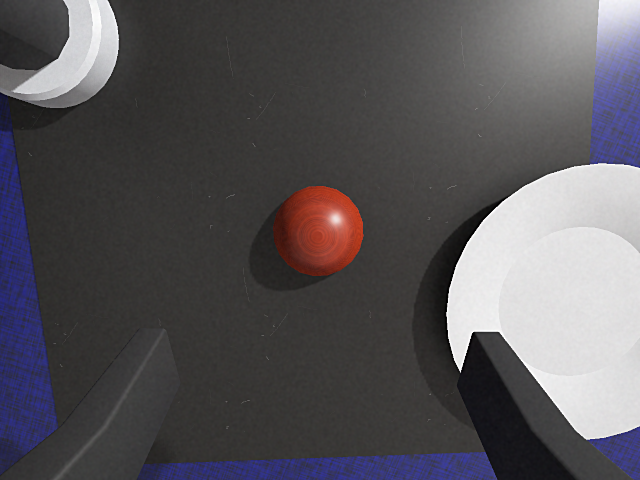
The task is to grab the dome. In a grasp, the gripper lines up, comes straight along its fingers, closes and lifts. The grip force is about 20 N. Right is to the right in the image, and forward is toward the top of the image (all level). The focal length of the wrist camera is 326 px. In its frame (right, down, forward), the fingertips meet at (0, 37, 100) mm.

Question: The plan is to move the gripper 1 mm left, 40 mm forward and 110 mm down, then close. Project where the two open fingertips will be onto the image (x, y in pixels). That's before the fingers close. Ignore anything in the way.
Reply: (247, 212) and (389, 213)

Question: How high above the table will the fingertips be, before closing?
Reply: 22 mm

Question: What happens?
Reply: It slips out of the fingers as they lift.
